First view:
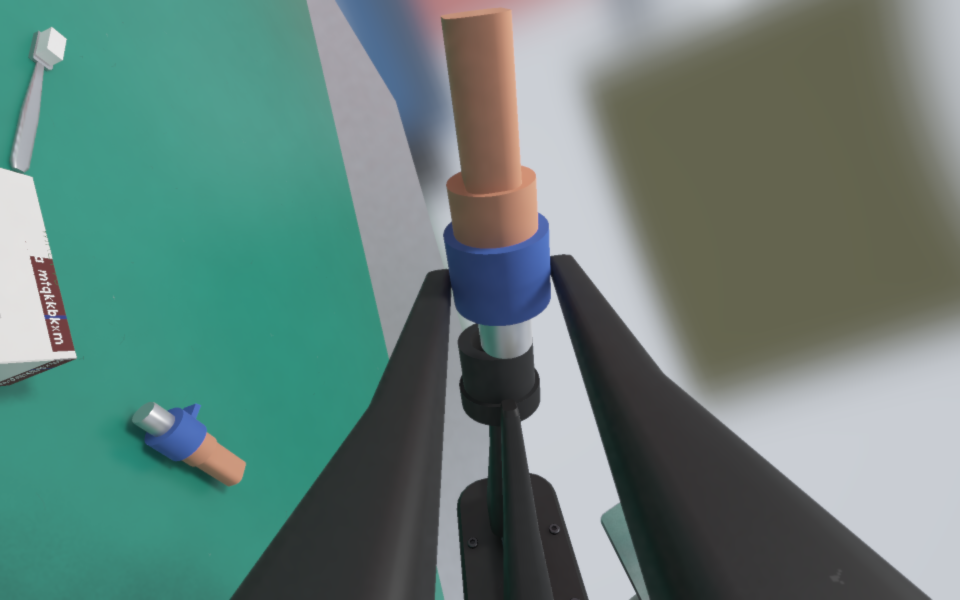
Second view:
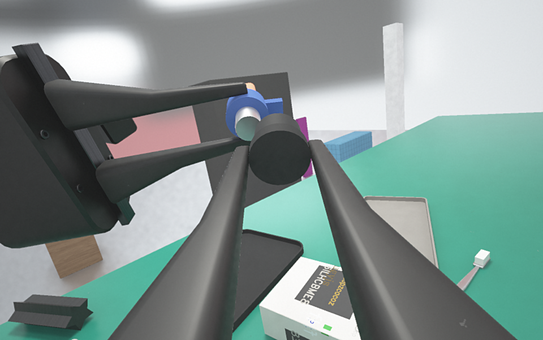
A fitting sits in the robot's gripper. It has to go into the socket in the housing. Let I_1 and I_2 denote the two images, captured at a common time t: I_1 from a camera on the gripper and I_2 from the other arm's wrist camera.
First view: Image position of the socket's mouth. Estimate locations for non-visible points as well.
(494, 338)
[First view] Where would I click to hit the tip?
(506, 342)
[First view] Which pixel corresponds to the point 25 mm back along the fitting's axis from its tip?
(499, 264)
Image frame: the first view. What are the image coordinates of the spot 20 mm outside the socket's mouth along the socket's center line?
(489, 280)
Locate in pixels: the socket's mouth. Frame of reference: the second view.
(277, 135)
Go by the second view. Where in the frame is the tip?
(249, 128)
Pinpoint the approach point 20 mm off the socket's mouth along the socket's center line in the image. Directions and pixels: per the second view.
(276, 120)
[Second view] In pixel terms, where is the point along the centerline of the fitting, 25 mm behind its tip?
(247, 113)
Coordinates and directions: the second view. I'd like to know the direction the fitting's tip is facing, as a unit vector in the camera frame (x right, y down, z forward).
[0.12, 0.50, -0.86]
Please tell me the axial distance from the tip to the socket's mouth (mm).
7.5 mm
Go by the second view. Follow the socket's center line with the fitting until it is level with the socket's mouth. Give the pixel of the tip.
(248, 134)
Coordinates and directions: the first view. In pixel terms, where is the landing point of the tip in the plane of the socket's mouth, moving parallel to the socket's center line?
(508, 364)
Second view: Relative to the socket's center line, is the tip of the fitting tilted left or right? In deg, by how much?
Right, 6 degrees
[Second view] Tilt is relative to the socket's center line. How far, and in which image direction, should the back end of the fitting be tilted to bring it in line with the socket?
6° to the right
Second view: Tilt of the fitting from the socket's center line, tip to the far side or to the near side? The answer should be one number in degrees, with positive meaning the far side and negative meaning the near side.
-2
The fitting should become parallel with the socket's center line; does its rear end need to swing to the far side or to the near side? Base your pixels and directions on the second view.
Near side
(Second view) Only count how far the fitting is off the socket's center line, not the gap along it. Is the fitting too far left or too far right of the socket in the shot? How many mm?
Left, 14.7 mm
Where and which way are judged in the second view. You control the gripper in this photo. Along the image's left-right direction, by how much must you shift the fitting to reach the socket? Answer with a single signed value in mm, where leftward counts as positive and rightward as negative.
-14.7 mm
